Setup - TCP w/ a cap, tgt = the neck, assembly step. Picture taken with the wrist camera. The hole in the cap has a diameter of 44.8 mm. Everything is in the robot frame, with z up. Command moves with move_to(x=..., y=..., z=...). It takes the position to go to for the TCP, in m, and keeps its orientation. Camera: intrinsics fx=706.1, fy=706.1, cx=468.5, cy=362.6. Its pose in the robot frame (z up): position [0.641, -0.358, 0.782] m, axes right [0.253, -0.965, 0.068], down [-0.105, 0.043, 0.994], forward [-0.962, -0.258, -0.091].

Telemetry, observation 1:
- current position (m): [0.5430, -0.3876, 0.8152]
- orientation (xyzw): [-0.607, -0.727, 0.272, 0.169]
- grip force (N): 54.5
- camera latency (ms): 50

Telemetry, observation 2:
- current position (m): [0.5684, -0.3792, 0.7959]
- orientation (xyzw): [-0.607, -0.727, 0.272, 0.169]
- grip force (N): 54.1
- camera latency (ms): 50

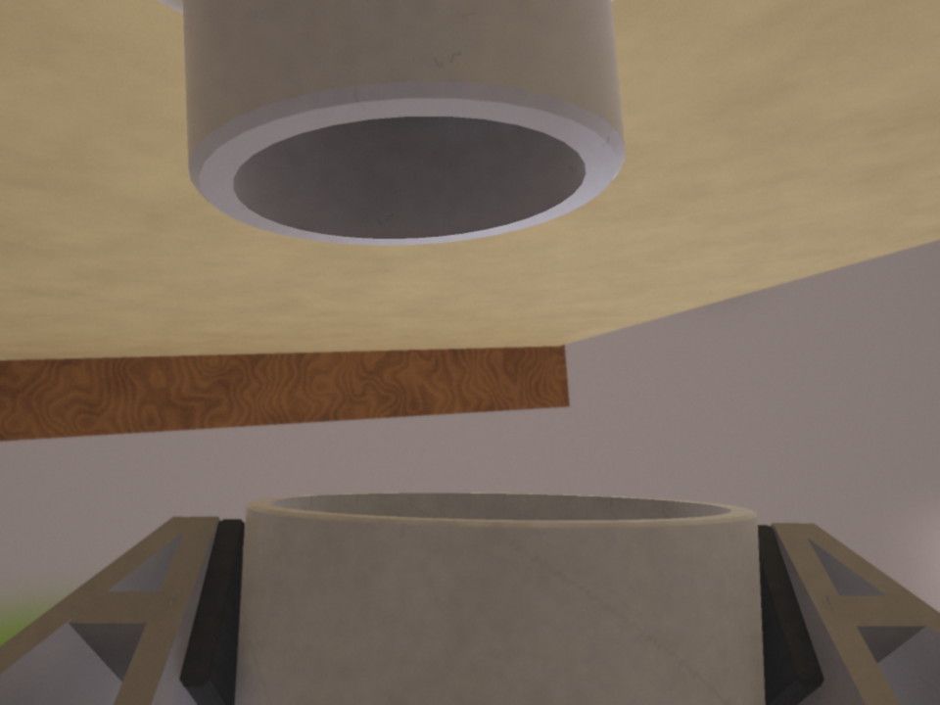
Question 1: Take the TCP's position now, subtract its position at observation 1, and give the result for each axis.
[0.0254, 0.0084, -0.0193]

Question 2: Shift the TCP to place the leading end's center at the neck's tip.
move_to(x=0.5671, y=-0.3727, z=0.7630)
